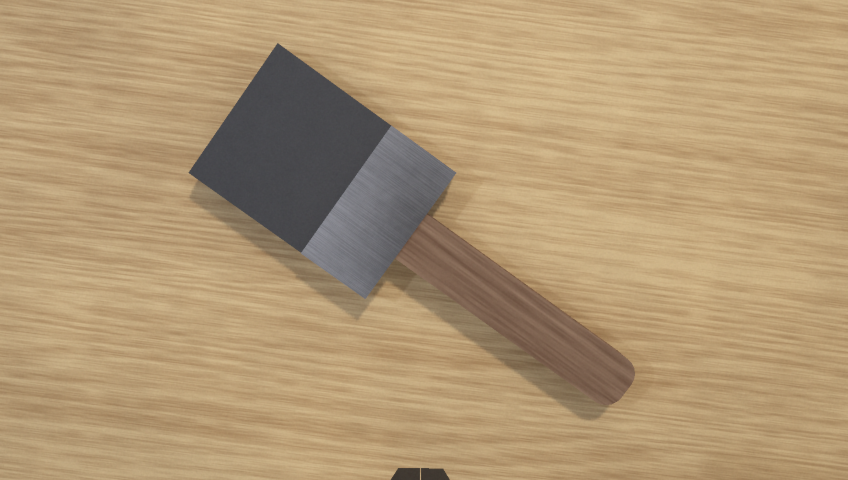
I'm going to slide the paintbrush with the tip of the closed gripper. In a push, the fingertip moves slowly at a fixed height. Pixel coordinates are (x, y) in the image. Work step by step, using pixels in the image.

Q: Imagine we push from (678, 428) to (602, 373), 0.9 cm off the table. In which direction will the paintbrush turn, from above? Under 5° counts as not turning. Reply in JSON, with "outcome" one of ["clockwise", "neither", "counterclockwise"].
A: Center of mass: (394, 222)
The line of the push goes through the center of mass.
That leaves almost no lever to turn it.
Answer: {"outcome": "neither"}
